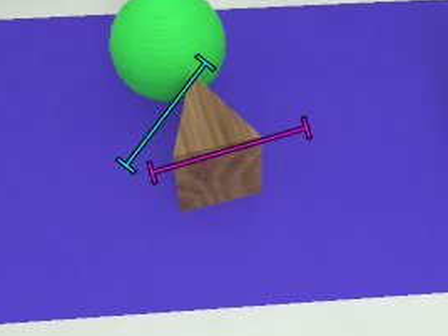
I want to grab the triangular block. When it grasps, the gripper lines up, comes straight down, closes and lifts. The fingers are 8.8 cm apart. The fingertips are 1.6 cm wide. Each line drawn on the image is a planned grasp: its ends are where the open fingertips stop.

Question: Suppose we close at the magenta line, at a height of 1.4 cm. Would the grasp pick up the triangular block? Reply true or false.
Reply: true
